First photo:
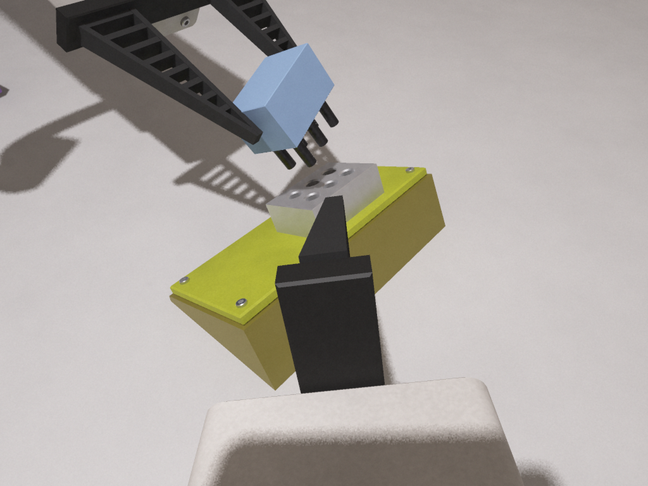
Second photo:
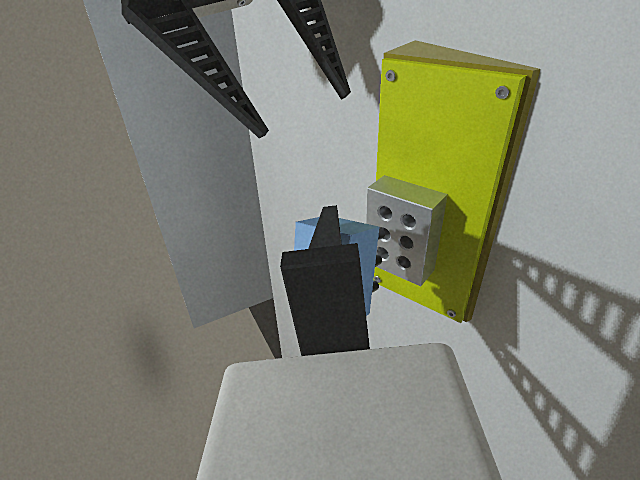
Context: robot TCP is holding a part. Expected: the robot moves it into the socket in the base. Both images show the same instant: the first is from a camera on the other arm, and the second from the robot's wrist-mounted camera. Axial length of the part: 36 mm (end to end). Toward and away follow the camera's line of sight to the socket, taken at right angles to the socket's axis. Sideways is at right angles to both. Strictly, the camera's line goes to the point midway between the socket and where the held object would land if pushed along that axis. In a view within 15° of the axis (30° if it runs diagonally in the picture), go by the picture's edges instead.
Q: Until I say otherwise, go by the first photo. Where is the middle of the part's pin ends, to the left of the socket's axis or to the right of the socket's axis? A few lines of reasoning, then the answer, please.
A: Leading end at [313, 144], socket at [320, 183]
Gap along the axis ≈ 19.3 mm
Pushed straight in, it lands at [326, 183]
Its miss has a component of 5.0 px to the right
Scale that way ≈ 2.17 px/mm
Offset = 5.0 / 2.17 = 2.3 mm
Answer: right

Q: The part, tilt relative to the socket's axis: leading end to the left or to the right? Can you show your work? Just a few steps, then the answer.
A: Leading end at [313, 144]
30 mm back along its center line: [273, 90]
If it were straight, that would be at [290, 76]
The difference has a component of 20.5 px to the left
At about 2.45 px/mm, that's 20.5 / 2.45 = 8.4 mm
Its back end leans asin(8.4 / 30) = 16° that way, so its leading end points to the right
Answer: right

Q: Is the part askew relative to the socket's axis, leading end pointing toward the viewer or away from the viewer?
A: away

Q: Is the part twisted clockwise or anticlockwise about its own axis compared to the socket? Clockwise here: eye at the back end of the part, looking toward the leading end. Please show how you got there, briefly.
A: Across its leading end, its midline runs from [299, 167] to [325, 123]
Matched to the socket, that would run from [296, 167] to [328, 122]
So it's rolled about 8° anticlockwise
Answer: anticlockwise

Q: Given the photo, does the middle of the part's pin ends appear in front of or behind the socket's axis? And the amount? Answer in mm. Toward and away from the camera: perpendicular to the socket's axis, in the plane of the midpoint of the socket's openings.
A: in front, 2.9 mm

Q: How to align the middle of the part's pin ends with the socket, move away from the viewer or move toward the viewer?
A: away

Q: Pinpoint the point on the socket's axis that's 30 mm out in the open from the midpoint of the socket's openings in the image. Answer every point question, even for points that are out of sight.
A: [299, 121]

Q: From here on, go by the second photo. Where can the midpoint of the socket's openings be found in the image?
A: [394, 238]

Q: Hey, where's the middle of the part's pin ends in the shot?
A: [365, 256]

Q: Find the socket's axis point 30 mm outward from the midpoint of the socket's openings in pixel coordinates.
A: [358, 272]

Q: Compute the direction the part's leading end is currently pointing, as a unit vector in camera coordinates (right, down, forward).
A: [0.58, -0.16, 0.80]

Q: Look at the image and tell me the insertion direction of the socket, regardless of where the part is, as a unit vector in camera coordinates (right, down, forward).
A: [0.62, -0.48, 0.63]

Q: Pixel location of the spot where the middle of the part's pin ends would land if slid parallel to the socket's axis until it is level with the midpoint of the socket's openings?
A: [387, 235]

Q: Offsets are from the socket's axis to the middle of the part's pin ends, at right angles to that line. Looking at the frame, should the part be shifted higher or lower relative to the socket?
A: Lower

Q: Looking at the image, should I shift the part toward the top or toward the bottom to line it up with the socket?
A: Shift it toward the bottom of the image.
